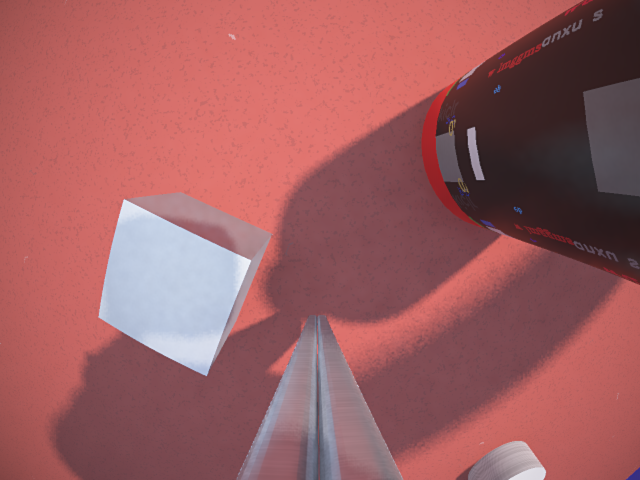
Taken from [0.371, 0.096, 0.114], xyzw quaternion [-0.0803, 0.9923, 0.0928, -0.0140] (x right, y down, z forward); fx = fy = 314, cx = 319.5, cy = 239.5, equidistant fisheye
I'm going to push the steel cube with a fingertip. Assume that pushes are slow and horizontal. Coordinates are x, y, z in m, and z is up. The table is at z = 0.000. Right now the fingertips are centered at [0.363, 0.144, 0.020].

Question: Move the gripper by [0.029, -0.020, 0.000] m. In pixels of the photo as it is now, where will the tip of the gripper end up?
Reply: [237, 258]

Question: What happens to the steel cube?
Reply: It slides, and turns counterclockwise by about 25° (seen from above).

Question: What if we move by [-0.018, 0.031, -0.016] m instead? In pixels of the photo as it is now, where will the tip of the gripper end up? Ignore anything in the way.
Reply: [348, 382]

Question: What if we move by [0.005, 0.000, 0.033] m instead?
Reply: [297, 390]
